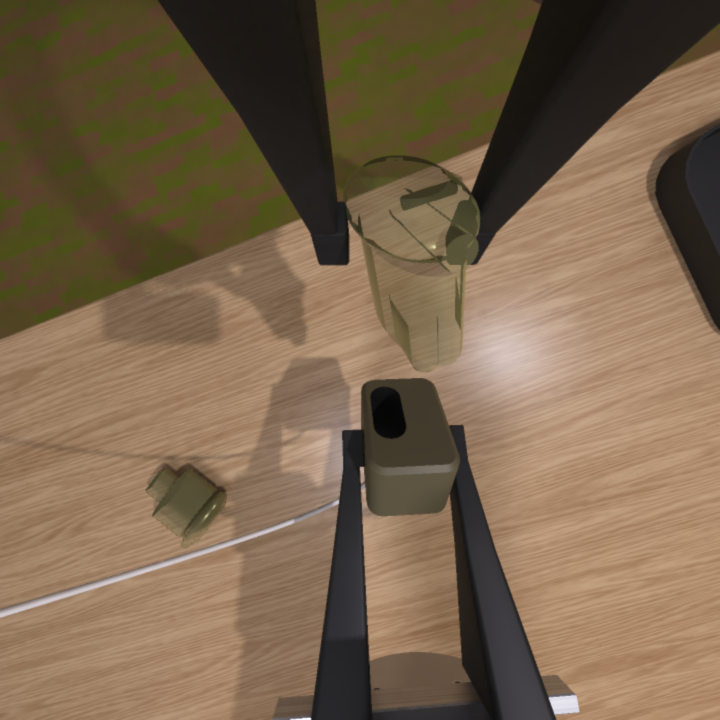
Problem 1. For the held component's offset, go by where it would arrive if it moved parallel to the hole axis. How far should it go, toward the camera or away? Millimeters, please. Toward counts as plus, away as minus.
+5.8 mm

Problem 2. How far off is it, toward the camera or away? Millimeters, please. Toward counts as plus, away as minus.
-5.8 mm

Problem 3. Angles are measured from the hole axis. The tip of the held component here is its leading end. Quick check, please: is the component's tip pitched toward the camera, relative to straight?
No

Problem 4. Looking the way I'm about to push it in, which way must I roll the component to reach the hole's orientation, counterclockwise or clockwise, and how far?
Clockwise, 12.9°.

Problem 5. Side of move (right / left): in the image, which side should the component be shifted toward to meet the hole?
Left

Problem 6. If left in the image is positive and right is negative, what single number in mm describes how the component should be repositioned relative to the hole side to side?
+9.0 mm

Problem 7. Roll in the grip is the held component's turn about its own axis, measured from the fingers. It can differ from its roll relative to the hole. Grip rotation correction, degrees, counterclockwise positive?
-17.9°

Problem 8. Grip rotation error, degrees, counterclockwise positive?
+17.9°

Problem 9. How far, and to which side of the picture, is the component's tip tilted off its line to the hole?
9.4° to the right
